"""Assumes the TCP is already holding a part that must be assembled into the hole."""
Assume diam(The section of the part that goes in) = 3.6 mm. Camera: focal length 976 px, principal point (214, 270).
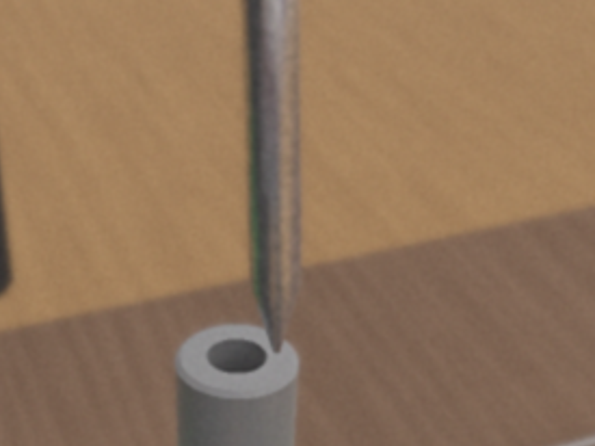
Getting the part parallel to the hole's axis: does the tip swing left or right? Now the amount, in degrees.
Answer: 3.1° left

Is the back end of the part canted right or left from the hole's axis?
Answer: left

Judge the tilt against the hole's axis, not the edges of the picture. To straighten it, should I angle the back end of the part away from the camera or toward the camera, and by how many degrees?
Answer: Toward the camera, 5.4 degrees

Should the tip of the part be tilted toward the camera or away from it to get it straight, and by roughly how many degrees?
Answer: Away from the camera, 5.4°

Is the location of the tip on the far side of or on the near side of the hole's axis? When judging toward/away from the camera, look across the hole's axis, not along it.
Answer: near side

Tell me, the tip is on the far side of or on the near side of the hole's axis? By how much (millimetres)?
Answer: 2 mm to the near side

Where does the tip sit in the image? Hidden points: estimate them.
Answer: (276, 351)

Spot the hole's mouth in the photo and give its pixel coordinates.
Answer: (236, 355)

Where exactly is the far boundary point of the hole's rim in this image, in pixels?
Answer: (237, 338)

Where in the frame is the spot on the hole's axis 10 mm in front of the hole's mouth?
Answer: (239, 235)

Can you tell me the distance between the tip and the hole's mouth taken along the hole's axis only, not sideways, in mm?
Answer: 2

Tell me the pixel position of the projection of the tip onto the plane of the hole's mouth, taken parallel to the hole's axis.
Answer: (275, 375)

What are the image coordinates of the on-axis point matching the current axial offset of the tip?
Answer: (237, 332)
